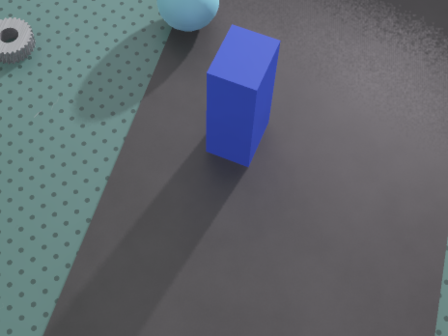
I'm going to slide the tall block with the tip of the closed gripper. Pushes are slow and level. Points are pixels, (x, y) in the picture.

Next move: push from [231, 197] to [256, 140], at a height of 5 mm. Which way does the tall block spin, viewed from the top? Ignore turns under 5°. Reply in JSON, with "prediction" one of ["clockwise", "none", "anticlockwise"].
{"prediction": "anticlockwise"}
